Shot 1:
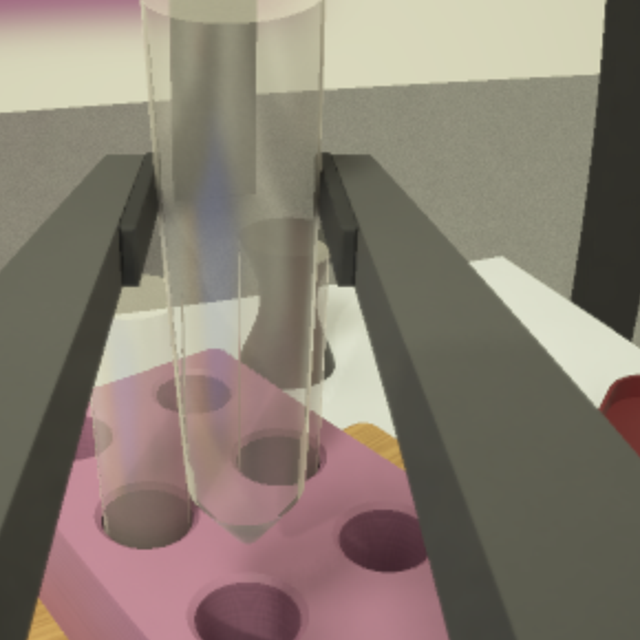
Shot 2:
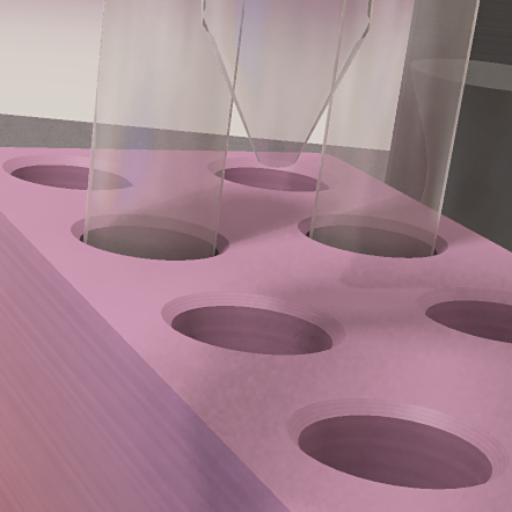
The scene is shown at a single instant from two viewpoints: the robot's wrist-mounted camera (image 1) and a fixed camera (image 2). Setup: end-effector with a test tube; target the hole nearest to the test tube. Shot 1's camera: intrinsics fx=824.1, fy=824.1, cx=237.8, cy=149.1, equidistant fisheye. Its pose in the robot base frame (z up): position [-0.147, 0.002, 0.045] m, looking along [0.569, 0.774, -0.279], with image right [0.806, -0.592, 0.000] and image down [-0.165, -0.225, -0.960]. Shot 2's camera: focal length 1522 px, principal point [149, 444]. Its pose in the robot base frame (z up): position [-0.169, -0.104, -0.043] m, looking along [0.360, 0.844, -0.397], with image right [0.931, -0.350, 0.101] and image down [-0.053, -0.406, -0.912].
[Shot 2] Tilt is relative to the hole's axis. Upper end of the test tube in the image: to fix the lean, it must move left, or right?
right

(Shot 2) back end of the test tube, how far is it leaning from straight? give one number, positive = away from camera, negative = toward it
-14.4°

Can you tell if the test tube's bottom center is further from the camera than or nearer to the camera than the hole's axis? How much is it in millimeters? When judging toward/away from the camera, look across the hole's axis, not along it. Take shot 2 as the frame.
further, 3 mm
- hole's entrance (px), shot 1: [248, 614]
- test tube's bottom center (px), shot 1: [247, 532]
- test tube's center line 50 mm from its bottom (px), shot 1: [244, 404]
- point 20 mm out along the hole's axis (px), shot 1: [248, 563]
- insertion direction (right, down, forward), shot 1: [0.00, 0.96, 0.28]
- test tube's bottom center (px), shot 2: [276, 158]
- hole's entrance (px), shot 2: [253, 321]
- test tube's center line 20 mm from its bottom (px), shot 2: [284, 45]
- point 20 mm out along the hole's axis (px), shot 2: [268, 210]
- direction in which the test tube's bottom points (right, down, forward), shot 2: [-0.01, 0.79, 0.61]
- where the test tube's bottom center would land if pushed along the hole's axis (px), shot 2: [255, 317]
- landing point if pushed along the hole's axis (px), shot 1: [247, 606]

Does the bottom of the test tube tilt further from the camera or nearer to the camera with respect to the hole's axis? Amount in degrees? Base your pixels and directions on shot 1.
further, 14.8°

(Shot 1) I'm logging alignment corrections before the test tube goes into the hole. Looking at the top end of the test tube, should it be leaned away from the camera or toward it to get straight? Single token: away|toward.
away
